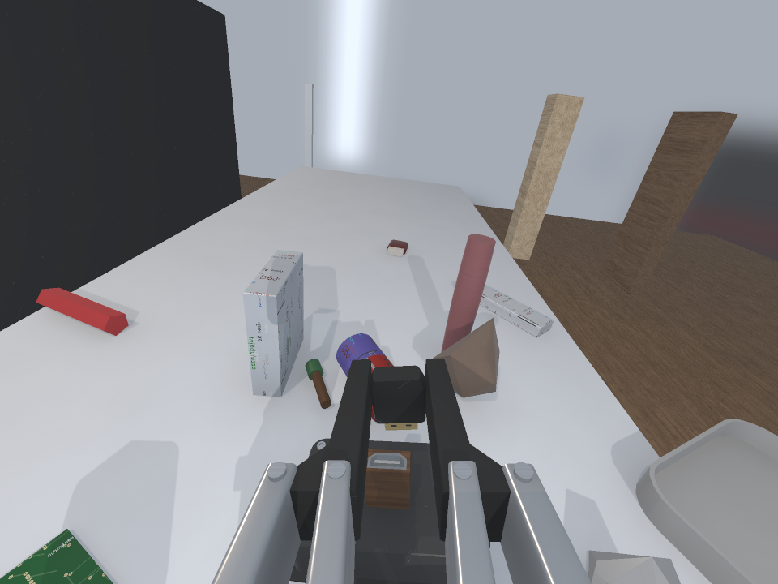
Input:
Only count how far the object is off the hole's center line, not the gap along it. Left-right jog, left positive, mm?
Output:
6.7 mm

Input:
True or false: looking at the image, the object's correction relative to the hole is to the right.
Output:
False

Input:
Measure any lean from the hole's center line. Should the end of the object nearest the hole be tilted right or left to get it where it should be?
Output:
left

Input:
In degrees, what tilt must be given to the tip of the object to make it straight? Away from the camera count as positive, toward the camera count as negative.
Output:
-14.4°

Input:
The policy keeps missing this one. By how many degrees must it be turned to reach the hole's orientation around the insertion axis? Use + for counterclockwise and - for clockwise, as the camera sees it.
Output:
-3.4°

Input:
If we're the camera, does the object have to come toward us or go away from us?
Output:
toward us

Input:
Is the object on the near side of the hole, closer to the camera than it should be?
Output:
No
